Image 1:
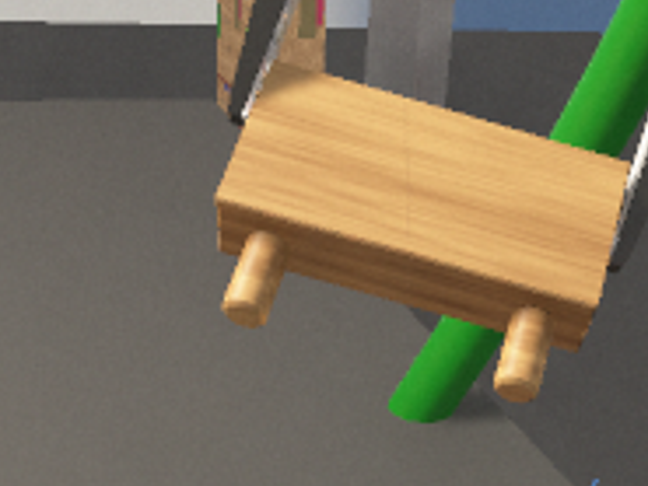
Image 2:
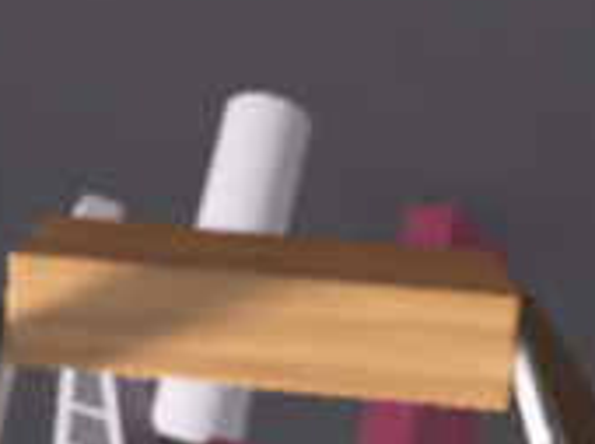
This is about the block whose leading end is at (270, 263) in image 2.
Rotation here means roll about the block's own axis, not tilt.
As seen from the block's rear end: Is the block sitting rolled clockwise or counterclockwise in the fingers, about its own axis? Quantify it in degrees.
6° clockwise
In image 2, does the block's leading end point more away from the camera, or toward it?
Away
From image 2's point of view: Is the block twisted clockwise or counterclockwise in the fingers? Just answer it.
Clockwise
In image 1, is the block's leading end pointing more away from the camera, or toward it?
Toward
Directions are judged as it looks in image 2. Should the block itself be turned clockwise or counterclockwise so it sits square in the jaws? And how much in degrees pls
6° counterclockwise
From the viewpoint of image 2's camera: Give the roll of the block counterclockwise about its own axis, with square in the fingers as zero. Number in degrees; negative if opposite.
-6
